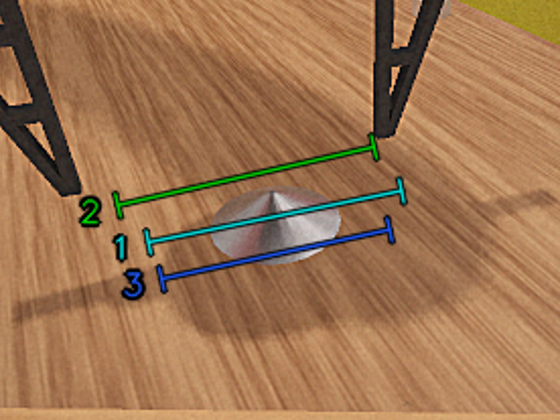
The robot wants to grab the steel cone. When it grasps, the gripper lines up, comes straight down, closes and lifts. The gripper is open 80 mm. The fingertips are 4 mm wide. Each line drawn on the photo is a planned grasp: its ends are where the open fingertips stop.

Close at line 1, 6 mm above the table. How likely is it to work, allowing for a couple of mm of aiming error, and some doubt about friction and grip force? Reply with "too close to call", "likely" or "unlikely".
unlikely
